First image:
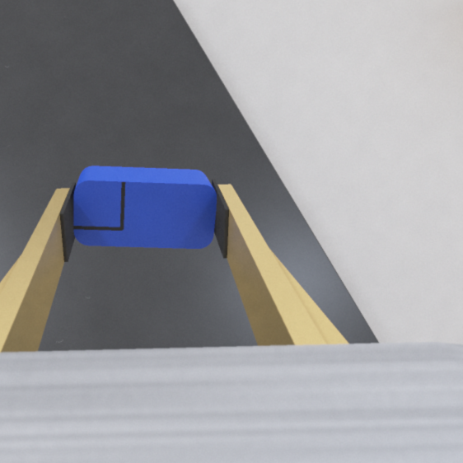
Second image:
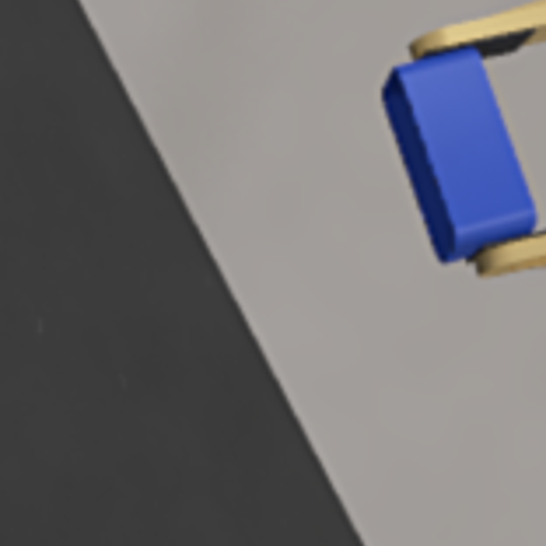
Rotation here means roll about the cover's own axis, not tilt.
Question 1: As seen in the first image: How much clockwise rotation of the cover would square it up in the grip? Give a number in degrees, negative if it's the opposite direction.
-4
